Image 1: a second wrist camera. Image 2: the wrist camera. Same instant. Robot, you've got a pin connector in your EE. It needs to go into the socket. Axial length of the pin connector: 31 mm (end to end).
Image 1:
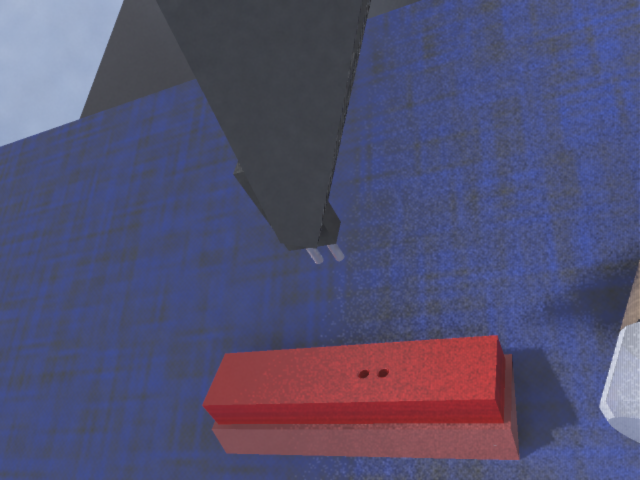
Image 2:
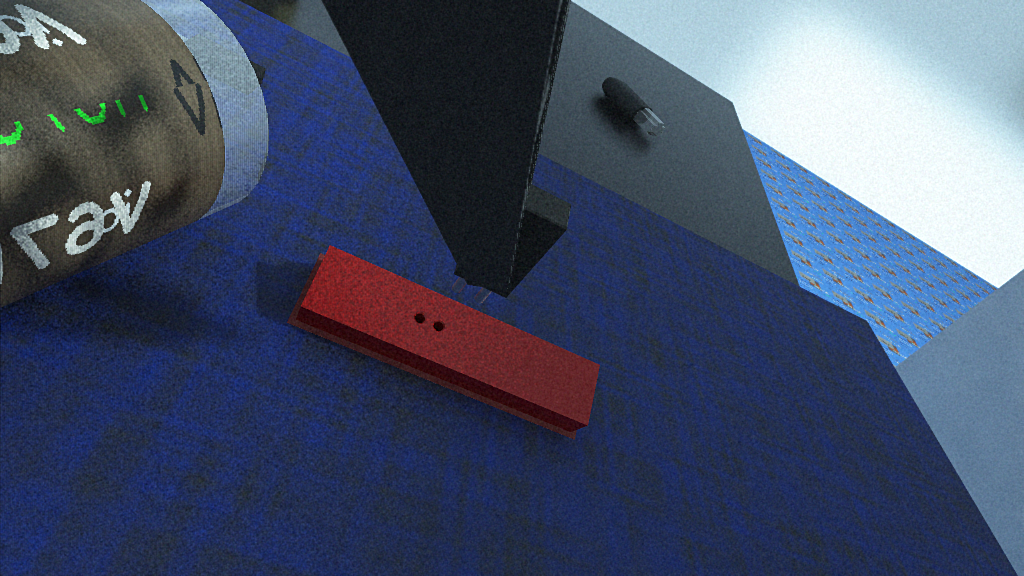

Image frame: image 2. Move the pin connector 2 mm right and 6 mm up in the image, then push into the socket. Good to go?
No. Tilt the pin connector's rear end 2° left and 8° down in the image, pivoting on its tip. Then make that move, and guide it straight in.
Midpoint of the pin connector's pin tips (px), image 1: (329, 259)
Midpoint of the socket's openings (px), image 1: (373, 372)
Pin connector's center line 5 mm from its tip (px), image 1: (320, 244)
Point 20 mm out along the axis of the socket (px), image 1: (343, 318)
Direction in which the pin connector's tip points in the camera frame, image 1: [0.42, 0.62, 0.66]
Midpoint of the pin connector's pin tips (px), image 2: (467, 294)
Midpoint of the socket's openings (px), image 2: (429, 321)
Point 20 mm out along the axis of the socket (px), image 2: (456, 291)
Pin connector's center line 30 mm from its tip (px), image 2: (537, 206)
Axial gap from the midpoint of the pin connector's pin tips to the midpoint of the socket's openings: 33 mm
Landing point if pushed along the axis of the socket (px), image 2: (420, 343)
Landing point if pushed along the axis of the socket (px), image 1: (378, 352)
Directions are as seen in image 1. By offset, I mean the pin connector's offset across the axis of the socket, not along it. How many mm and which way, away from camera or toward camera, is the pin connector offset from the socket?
5 mm away from the camera.
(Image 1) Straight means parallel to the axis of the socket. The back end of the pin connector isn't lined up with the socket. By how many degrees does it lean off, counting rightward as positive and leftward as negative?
-5°
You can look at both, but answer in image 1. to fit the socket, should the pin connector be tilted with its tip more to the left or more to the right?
left
